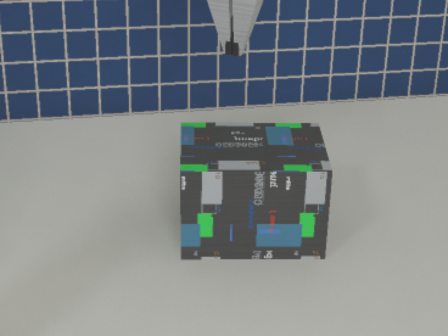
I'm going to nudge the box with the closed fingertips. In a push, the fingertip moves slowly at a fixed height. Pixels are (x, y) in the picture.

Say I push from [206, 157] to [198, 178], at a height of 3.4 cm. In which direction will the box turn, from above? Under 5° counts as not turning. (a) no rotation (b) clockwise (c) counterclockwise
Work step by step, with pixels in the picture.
In the picture, it goes mostly down.
The center of mass is at [251, 189].
The push's line passes left of the center of mass.
Pushing down, left of the center of mass, turns it counterclockwise.
Answer: c
